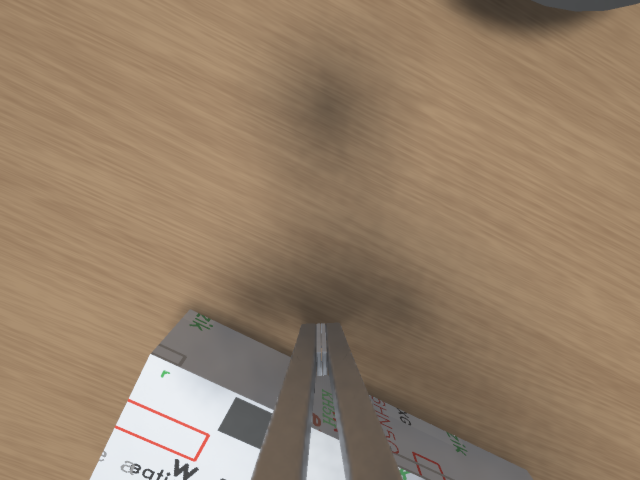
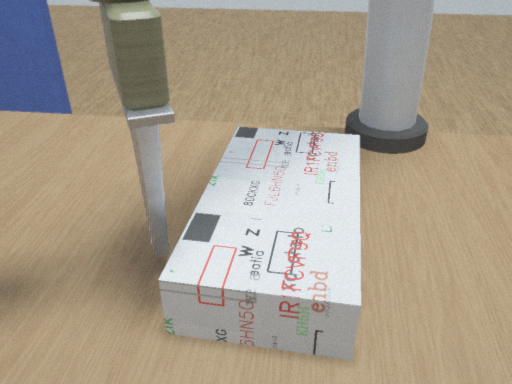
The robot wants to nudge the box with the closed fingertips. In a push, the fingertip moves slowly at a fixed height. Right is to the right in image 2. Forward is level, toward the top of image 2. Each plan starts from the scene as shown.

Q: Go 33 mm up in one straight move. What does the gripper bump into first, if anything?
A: Nothing

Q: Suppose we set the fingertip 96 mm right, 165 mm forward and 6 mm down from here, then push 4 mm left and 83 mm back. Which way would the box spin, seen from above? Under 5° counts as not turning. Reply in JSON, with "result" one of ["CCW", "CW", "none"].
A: {"result": "none"}

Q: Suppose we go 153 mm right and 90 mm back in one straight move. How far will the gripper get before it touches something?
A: About 16 mm
